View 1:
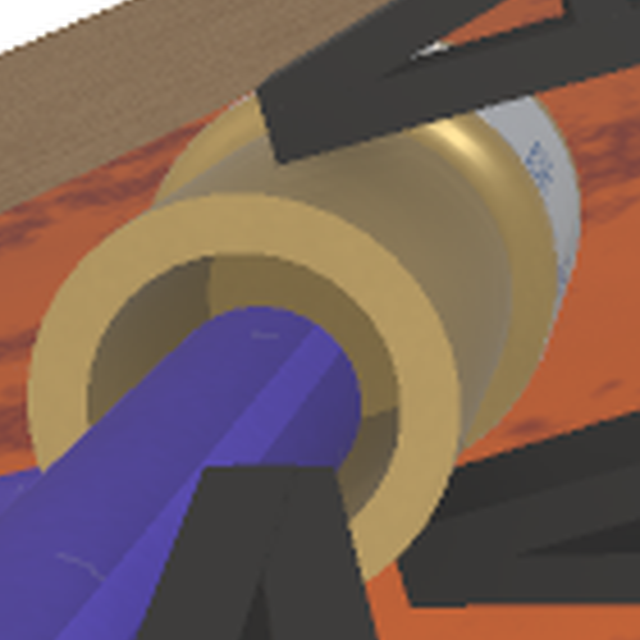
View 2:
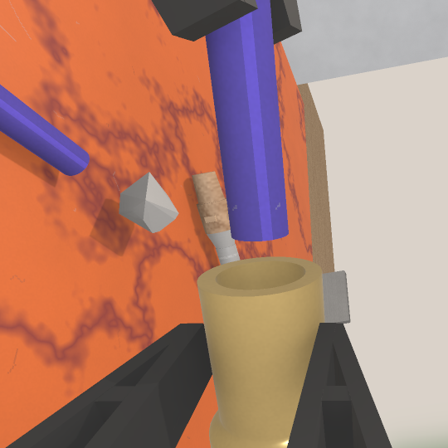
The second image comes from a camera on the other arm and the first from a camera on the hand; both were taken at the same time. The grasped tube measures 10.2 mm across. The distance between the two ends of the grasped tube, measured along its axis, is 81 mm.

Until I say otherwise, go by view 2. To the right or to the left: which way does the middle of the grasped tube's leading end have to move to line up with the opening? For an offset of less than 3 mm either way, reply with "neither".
neither
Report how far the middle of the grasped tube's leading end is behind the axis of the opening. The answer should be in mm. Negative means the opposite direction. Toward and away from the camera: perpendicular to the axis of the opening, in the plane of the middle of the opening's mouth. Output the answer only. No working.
-3.7
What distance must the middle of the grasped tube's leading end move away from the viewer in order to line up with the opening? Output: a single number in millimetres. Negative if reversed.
3.7
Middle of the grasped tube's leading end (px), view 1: (261, 404)
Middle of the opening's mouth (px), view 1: (244, 407)
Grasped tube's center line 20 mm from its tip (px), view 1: (167, 521)
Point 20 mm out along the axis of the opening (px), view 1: (154, 515)
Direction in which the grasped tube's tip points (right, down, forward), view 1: [0.00, -0.13, 0.99]
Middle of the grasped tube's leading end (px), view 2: (260, 234)
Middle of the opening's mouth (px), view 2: (261, 274)
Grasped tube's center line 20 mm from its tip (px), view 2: (248, 118)
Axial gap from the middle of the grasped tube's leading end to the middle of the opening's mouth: 8.9 mm
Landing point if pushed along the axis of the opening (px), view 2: (265, 279)
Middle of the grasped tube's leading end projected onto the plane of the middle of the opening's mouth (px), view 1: (294, 363)
